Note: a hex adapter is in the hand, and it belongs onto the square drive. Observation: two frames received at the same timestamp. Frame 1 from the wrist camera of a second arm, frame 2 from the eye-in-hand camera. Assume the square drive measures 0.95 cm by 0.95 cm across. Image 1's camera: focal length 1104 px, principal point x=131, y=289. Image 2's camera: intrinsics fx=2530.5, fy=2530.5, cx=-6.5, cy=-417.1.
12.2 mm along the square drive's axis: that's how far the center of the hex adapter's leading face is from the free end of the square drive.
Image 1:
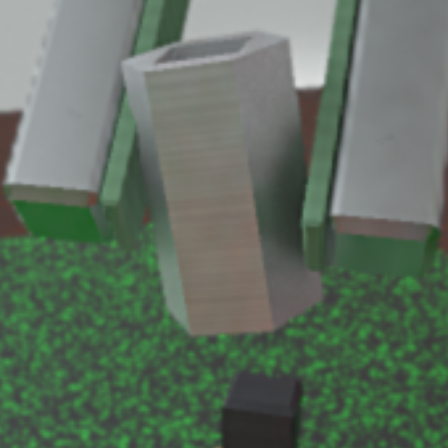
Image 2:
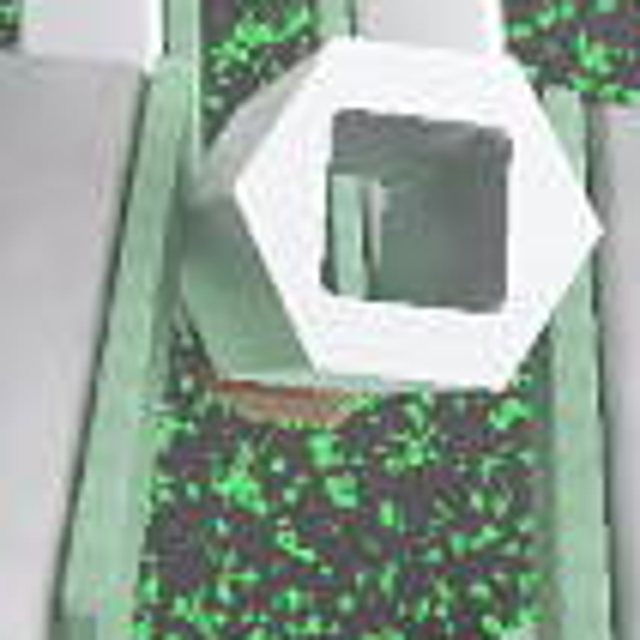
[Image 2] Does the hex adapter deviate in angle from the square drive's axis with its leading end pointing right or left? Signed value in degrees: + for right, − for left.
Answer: -11

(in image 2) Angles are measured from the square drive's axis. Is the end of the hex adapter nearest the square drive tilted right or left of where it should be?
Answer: left

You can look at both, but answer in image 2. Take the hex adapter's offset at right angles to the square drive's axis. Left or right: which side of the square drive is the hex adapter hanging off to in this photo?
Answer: right

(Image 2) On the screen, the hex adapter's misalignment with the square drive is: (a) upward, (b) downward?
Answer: (a) upward

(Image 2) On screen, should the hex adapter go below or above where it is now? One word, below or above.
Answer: below
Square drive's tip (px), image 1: x=264, y=388
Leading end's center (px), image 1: x=244, y=306
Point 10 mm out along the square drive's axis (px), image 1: x=268, y=318
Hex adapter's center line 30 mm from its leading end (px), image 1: x=206, y=67
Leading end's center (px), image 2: x=304, y=248
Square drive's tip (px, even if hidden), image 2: x=262, y=286
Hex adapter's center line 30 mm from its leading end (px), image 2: x=408, y=213
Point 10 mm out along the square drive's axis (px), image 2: x=257, y=276
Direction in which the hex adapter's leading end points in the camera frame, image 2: [-0.07, 0.31, 0.95]
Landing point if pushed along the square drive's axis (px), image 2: x=306, y=263
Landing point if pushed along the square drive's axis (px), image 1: x=239, y=392
